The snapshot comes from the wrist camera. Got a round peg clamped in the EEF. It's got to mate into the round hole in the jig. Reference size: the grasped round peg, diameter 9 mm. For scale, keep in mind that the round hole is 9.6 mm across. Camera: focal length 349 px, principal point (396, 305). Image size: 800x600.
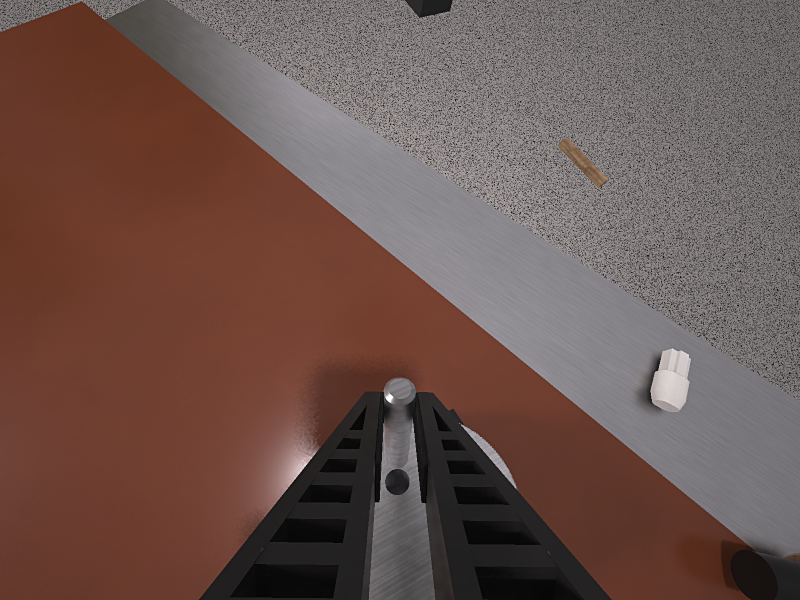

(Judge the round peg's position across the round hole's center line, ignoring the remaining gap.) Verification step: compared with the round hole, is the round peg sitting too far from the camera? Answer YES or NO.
YES
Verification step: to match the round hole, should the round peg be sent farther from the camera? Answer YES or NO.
NO
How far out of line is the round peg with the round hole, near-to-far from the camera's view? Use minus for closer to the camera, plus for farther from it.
+4.3 mm
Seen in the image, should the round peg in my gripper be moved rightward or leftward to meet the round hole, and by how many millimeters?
Leftward, 1.0 mm
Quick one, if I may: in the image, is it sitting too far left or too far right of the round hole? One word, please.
right
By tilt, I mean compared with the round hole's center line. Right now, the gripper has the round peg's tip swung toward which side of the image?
Left
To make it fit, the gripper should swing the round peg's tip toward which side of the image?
Right
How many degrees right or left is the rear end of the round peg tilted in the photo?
5° right.
